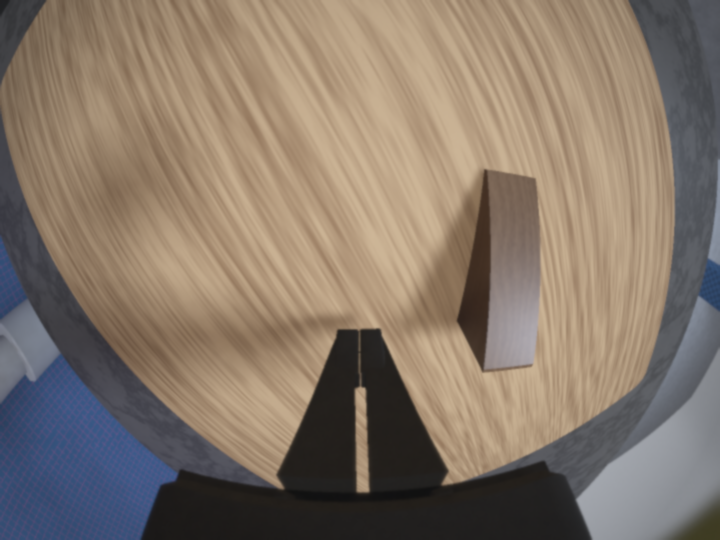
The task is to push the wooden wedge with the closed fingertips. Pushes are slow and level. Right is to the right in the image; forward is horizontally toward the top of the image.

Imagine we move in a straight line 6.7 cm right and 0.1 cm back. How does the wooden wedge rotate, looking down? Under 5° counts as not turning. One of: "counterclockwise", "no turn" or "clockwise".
counterclockwise
